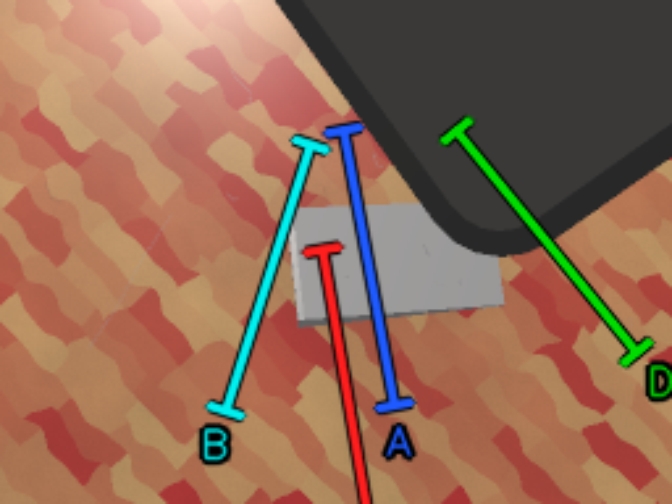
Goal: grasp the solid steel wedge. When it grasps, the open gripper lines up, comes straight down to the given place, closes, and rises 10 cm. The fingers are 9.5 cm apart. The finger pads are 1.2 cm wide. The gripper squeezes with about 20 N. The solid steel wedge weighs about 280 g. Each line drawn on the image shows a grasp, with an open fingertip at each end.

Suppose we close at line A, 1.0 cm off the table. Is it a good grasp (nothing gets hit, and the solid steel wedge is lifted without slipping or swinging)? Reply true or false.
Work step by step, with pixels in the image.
Open fingertips: (343, 130) and (394, 405)
Way in: clear.
The fingers overlap it by 0.9 cm from their tips.
Width at the pads: 3.6 cm
Once gripped, the pads press on it head-on.
Weight: about 280 g
Center of mass: (369, 263), 0.1 cm horizontally from the middle of where it's gripped
The pads can hold that.
Answer: true
